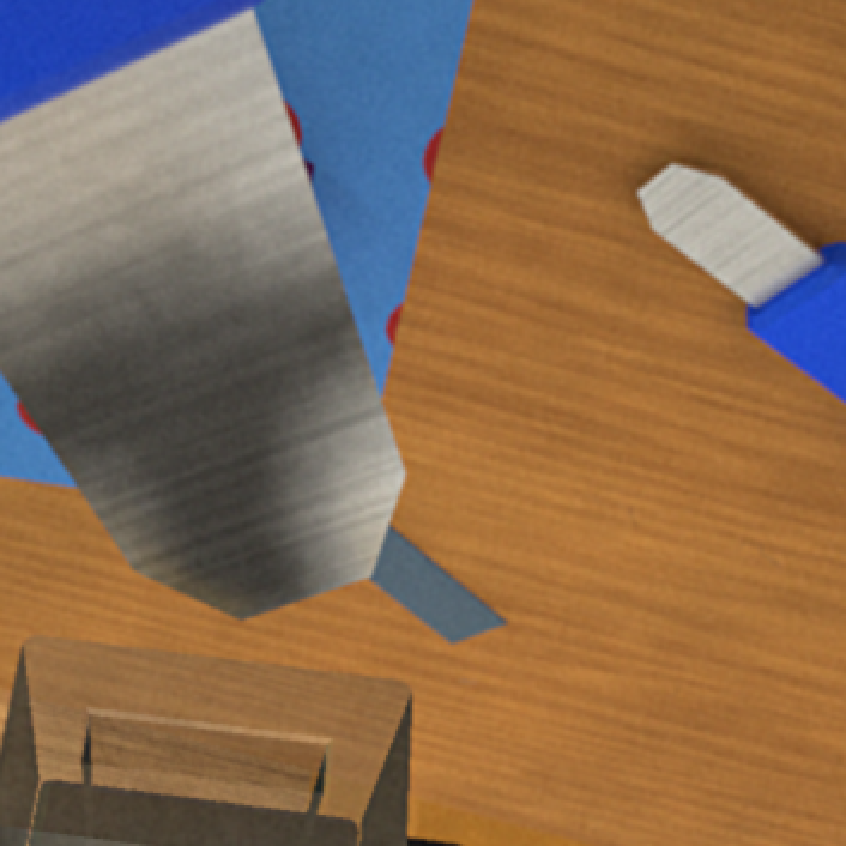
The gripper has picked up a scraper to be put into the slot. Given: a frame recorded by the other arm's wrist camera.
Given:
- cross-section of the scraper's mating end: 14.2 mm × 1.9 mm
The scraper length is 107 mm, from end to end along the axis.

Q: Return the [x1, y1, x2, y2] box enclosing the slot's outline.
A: [81, 712, 327, 790]
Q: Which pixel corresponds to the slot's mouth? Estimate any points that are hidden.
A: (205, 750)
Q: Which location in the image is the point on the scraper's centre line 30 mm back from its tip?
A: (95, 171)
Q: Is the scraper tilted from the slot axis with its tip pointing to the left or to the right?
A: right
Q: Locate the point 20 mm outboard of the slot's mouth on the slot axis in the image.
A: (226, 580)
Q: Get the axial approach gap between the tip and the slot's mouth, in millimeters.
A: 17.0 mm
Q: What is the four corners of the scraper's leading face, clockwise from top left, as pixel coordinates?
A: (238, 607), (366, 563), (371, 576), (241, 620)
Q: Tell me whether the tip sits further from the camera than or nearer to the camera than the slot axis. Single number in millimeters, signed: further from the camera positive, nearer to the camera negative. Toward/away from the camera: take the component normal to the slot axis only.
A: 2.1
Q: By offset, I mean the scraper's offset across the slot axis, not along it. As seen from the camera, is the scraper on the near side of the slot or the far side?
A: far
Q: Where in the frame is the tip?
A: (303, 592)
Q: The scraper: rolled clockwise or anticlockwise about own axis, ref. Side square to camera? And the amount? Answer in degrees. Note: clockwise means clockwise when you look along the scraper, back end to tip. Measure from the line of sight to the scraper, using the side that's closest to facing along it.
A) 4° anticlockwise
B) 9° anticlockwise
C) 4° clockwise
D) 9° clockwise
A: D
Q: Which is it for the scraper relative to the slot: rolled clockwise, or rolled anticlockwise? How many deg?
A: anticlockwise, 17°
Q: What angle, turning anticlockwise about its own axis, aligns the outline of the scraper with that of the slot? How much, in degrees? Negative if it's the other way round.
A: -17
